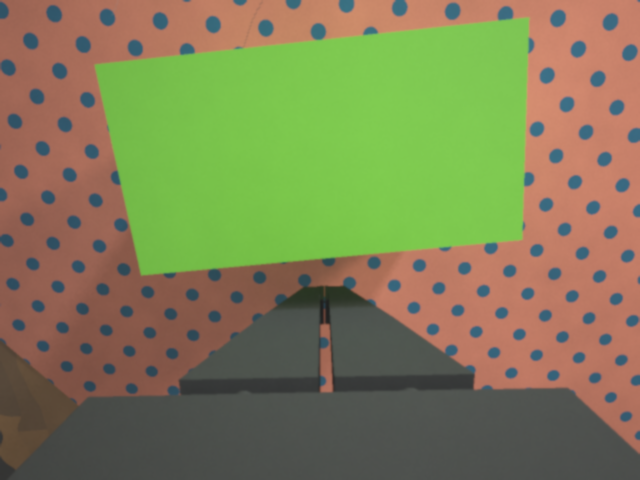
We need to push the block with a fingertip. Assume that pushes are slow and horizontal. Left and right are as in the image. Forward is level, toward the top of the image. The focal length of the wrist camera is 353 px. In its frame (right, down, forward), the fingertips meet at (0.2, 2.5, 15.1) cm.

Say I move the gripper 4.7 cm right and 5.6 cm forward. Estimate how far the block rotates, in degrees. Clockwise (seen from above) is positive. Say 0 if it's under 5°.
-26
